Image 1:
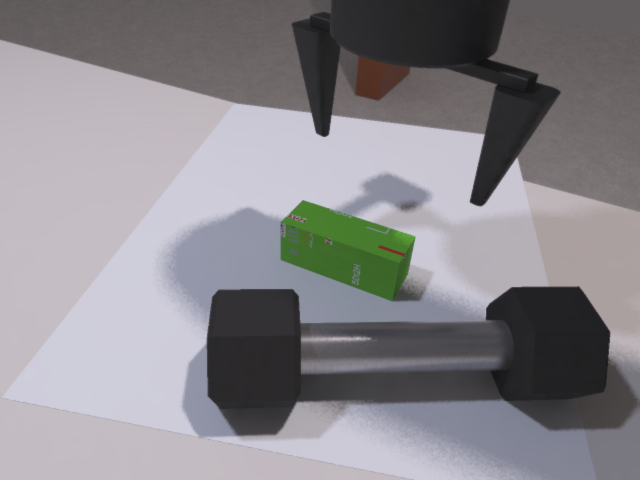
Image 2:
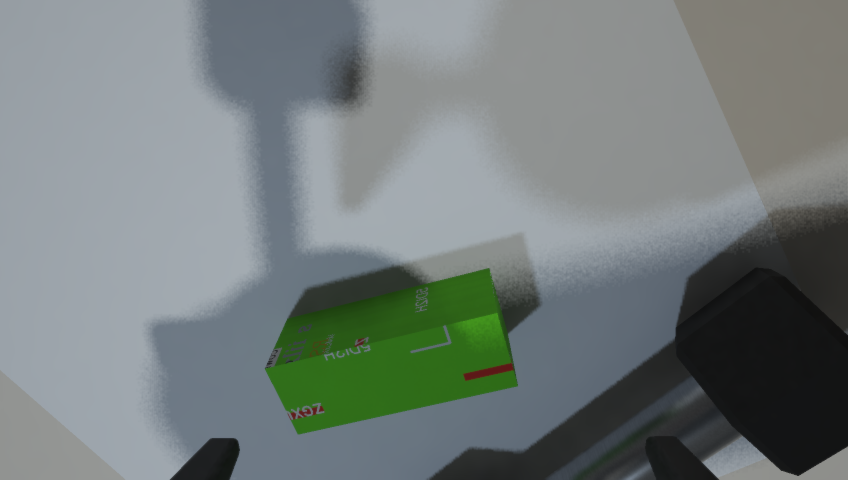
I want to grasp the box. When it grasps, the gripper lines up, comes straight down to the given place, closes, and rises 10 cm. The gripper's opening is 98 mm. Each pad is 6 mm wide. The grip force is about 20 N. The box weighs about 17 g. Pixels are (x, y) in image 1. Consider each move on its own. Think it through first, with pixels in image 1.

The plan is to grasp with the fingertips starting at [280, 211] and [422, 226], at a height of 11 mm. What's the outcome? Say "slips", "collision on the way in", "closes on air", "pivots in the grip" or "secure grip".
Way in: clear.
Between the pads: nothing. They close 9 mm to the side of it.
Answer: closes on air

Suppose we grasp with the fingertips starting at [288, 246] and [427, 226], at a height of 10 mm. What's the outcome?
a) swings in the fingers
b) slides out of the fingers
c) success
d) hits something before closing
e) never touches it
Way in: a finger hits the box at [280, 222].
Answer: d

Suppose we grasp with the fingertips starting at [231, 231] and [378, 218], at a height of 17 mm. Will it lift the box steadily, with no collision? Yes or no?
Way in: clear.
The fingers overlap it by 14 mm from their tips.
They meet a corner or a slope.
That's too steep for friction to hold.
Answer: No

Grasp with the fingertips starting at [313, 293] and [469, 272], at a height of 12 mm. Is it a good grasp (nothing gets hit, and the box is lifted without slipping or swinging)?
Way in: clear.
The fingers overlap it by 18 mm from their tips.
They meet a corner or a slope.
That's too steep for friction to hold.
Answer: No.

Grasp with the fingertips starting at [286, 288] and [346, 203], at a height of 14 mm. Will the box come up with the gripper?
Way in: clear.
The fingers overlap it by 16 mm from their tips.
Width at the pads: 28 mm
Once gripped, the pads press on it head-on.
Weight: about 17 g
Center of mass: [345, 248], 18 mm horizontally from the middle of where it's gripped
The pads can hold that.
Answer: Yes
